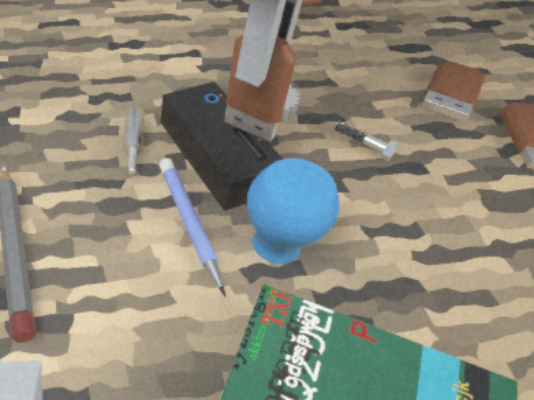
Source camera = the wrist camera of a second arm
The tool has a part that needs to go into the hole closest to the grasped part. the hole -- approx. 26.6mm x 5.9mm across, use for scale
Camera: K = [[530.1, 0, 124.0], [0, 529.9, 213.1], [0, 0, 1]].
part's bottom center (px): [249, 128]
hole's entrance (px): [249, 142]
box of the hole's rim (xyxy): [231, 125, 268, 161]
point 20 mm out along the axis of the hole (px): [257, 112]
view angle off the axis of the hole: 49.4°
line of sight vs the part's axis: 48.3°
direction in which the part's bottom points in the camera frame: [0.03, 0.62, 0.78]
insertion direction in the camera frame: [-0.02, 0.64, 0.76]
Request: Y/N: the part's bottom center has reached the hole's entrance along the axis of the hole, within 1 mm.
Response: no
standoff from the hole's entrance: 8.7 mm
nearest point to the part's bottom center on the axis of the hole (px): [253, 130]
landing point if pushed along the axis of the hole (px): [245, 141]
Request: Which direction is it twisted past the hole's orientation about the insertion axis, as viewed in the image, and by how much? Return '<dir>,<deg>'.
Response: counterclockwise,29.6
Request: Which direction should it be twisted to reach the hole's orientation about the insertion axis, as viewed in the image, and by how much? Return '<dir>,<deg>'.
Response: clockwise,29.6
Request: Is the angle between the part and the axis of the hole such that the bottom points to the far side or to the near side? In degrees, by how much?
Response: 2.6° to the far side
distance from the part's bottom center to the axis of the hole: 2.1 mm
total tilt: 3.4°
